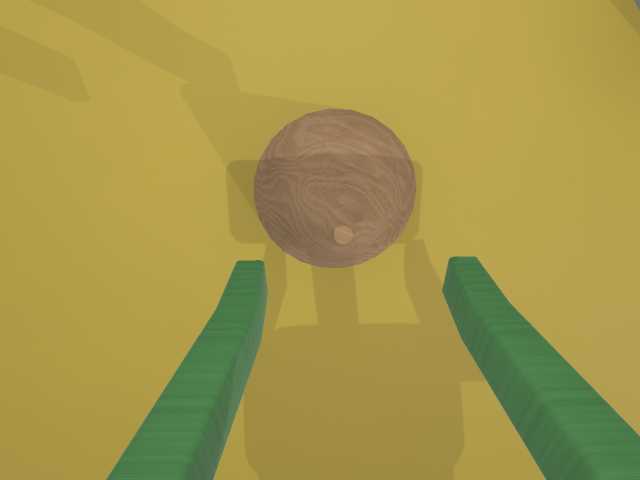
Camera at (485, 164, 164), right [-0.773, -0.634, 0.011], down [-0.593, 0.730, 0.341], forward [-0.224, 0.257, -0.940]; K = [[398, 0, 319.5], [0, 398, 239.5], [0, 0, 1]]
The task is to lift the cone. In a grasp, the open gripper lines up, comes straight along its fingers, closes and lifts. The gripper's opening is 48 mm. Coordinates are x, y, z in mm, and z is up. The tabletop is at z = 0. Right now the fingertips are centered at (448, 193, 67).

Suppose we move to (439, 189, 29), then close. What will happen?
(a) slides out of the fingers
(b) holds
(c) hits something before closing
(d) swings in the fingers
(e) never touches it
c

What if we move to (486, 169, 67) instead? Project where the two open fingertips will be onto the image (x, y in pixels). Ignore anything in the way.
(192, 112) and (400, 108)

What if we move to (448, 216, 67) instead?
(216, 337) and (386, 334)

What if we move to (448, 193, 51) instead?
(272, 255) and (428, 252)

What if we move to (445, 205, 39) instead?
(259, 274) and (398, 271)

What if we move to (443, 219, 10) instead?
(253, 271) and (366, 269)

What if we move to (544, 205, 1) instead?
(60, 79) and (188, 77)

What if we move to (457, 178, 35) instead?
(280, 189) and (426, 186)

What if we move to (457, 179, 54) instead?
(272, 207) and (440, 204)
